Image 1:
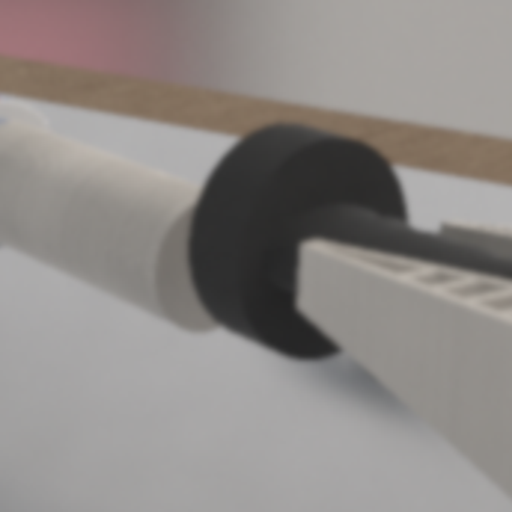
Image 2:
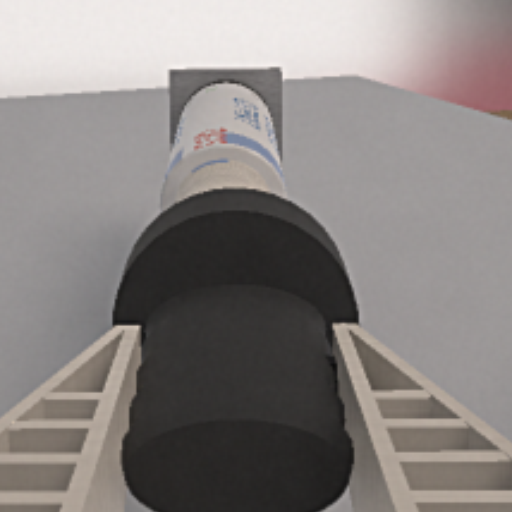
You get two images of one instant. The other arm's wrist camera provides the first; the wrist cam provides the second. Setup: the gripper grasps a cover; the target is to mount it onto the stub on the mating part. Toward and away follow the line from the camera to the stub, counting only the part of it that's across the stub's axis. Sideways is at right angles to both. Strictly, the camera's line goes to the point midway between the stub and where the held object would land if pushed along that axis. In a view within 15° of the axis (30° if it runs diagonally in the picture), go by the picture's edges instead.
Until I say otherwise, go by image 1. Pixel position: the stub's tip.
(211, 264)
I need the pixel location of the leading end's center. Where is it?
(274, 229)
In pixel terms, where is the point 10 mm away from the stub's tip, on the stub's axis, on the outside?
(252, 280)
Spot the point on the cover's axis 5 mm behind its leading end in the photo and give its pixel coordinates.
(296, 237)
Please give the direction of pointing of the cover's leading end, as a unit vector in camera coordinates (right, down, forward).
[-0.62, -0.05, 0.79]
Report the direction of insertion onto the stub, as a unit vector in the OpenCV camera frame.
[-0.62, -0.05, 0.79]
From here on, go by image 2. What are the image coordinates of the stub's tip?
(221, 319)
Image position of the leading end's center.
(234, 297)
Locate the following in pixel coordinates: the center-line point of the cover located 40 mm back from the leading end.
(236, 436)
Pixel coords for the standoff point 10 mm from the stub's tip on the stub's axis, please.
(220, 345)
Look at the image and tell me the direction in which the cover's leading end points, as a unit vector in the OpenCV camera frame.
[0.03, -0.19, 0.98]
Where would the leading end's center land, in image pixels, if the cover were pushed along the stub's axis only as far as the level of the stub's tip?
(234, 270)
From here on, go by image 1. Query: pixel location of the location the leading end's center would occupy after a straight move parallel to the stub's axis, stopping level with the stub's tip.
(225, 211)
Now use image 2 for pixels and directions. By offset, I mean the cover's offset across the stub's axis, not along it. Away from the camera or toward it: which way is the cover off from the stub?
toward
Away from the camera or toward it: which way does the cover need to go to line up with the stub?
away
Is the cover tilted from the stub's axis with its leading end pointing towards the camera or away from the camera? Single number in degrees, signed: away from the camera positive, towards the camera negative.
0
